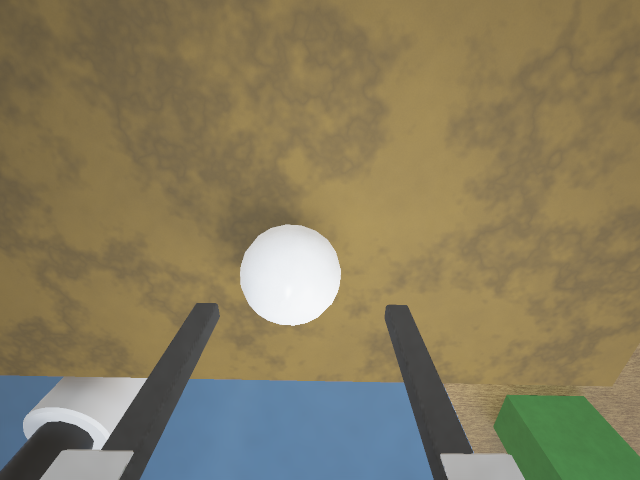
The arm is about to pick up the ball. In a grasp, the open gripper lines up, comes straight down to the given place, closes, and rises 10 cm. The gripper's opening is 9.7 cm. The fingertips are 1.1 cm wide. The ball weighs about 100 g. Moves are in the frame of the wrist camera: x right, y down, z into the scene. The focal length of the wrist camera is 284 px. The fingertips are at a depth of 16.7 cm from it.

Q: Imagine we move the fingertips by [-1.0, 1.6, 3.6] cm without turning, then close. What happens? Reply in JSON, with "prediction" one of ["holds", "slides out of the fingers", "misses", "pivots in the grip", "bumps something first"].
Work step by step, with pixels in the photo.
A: Open fingertips: [223, 320] and [359, 321]
Their height above the table: 4.6 cm
Way in: clear.
The fingers overlap it by 1.1 cm from their tips.
They meet a corner or a slope.
That's too steep for friction to hold.
Answer: {"prediction": "slides out of the fingers"}
